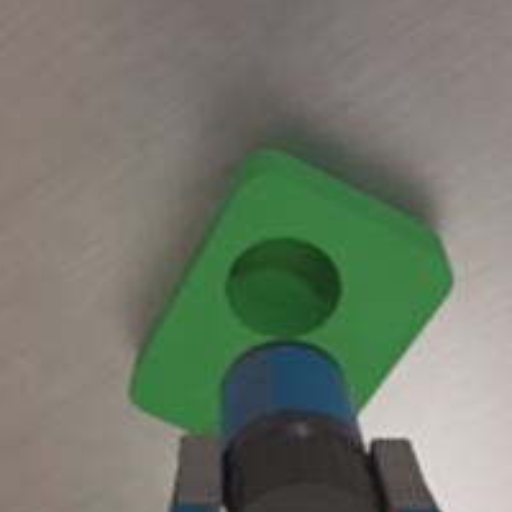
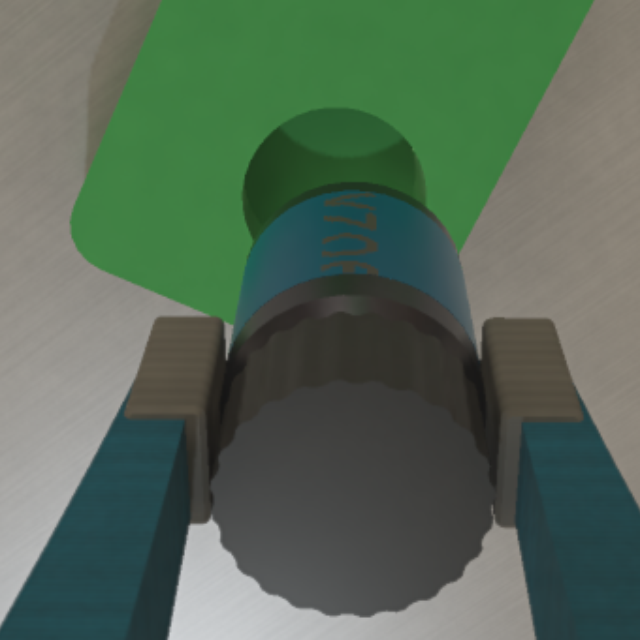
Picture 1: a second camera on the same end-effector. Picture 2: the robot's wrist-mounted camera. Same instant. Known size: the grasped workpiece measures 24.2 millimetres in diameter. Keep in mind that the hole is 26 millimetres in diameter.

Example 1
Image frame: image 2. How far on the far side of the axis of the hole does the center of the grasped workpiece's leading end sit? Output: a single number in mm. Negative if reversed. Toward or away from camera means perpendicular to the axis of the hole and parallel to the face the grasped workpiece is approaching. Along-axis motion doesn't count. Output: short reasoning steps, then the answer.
Image 2: leading end at (353, 276), hole at (334, 198)
Image 1: leading end at (282, 391), hole at (283, 289)
Let g be the gap along the axis, d the offset away from image 2's camera, and s the offset to the right in image 2
s ≈ 0.3 mm
In image 2 it looks 9.0 mm out along the axis: 0.27 g + 0.96 d = 9.0
In image 1 it looks 19.2 mm out along the axis: 0.48 g - 0.87 d + 0.13 s = 19.2
Solving: g = 37.7 mm, d = -1.2 mm
=> -1.2

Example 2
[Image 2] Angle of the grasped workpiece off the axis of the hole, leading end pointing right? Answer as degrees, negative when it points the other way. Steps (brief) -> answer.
Leading end at (353, 276)
30 mm back along its center line: (352, 412)
If it were straight, that would be at (376, 384)
The difference has a component of 29.5 px left
At about 11.06 px/mm, that's 29.5 / 11.06 = 2.7 mm
Its rear end leans asin(2.7 / 30) = 5° that way, so its leading end points right
=> +5

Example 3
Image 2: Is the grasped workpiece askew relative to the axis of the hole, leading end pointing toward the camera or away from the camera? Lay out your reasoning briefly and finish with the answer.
If it were straight, the grasped workpiece would be seen about 19° from end-on
It's seen about 24° from end-on
Its rear end leans 24 - 19 = 5° away from the camera, so its leading end points toward the camera
=> toward

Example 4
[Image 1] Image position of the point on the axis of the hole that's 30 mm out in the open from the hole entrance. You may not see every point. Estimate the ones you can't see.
(283, 363)

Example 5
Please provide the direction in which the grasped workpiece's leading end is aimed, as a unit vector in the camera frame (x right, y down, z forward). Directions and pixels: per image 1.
[0.00, -0.39, 0.92]

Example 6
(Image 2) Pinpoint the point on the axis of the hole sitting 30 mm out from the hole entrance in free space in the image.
(348, 265)

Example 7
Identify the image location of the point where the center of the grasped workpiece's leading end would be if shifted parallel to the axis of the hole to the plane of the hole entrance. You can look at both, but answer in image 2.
(334, 189)

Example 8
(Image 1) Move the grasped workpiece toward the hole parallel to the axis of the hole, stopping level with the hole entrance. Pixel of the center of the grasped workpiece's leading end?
(282, 294)
